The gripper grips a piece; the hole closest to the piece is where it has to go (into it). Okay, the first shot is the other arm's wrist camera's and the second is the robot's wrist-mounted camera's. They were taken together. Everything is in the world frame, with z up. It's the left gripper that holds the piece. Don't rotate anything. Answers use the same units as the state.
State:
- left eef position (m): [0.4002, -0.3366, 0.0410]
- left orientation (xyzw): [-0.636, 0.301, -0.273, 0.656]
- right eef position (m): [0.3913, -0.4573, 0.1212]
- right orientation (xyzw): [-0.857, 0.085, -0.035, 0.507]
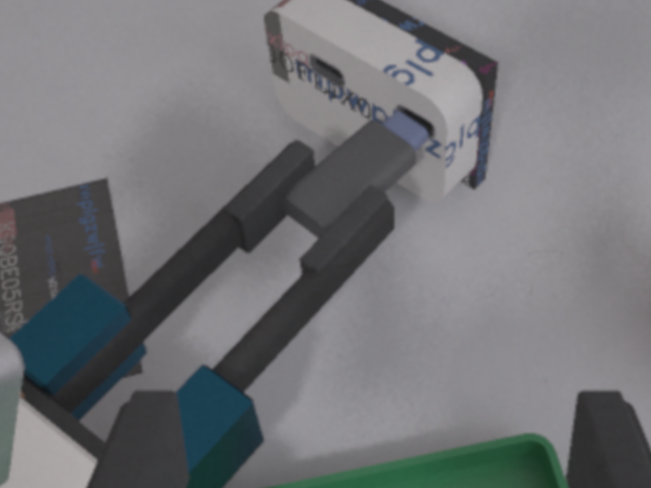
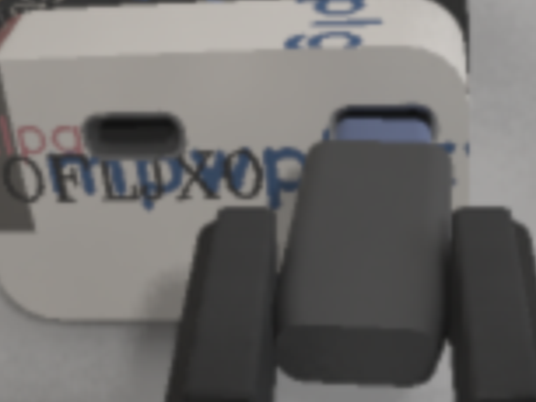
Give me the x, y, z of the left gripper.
[0.4002, -0.3366, 0.0410]
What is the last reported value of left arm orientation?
[-0.636, 0.301, -0.273, 0.656]
